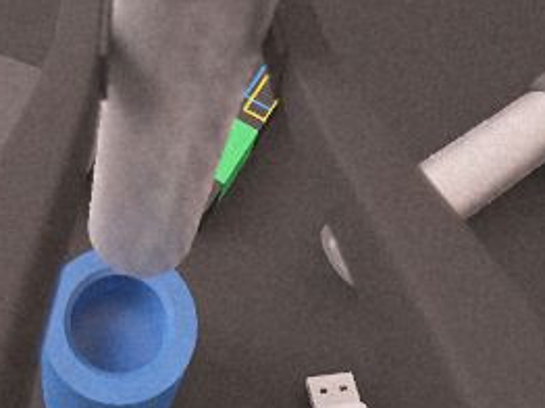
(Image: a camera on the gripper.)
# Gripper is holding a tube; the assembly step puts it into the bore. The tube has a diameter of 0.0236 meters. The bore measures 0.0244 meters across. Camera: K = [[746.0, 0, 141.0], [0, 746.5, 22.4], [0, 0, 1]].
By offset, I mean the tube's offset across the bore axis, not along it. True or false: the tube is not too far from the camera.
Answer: False

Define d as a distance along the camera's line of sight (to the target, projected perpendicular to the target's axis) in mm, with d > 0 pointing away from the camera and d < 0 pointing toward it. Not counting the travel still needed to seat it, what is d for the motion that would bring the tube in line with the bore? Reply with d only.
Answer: -9.5

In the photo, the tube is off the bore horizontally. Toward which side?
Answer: The right side
